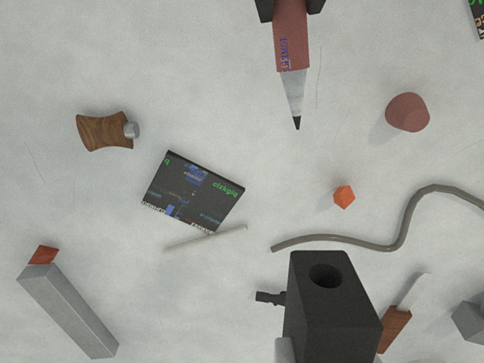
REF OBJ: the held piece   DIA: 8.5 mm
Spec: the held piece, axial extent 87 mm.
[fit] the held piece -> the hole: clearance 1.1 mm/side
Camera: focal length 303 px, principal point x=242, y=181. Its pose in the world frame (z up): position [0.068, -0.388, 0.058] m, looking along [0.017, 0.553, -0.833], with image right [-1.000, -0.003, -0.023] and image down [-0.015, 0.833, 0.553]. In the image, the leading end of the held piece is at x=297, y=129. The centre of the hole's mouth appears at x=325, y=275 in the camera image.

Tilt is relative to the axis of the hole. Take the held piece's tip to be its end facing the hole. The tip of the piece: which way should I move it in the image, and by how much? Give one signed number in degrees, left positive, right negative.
9°
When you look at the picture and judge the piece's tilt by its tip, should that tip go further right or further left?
The tip should go further left.
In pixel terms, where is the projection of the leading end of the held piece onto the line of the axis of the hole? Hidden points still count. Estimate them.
x=348, y=141
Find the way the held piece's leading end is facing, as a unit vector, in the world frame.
[-0.16, 0.98, 0.15]
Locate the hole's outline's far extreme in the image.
x=325, y=264
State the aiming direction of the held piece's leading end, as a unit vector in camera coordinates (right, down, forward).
[0.15, 0.90, 0.41]
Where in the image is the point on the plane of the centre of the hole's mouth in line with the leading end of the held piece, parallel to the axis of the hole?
x=286, y=253
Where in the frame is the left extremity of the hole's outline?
x=308, y=272
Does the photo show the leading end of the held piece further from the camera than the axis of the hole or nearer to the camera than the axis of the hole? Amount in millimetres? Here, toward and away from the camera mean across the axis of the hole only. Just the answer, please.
Further, 7.0 mm
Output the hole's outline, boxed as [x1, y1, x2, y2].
[308, 263, 343, 288]
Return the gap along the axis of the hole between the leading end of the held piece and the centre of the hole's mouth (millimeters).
44.0 mm
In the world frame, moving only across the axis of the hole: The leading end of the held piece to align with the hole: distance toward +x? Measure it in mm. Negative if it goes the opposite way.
-11.1
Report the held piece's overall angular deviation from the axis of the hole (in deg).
9°
